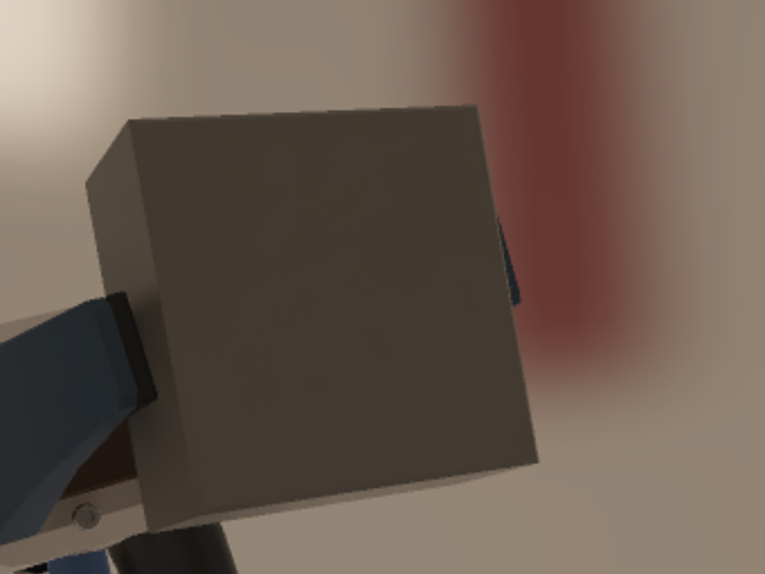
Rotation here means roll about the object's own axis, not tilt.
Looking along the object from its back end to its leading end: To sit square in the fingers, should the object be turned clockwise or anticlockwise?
Clockwise
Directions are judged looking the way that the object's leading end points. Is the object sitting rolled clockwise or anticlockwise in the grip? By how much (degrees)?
8° anticlockwise
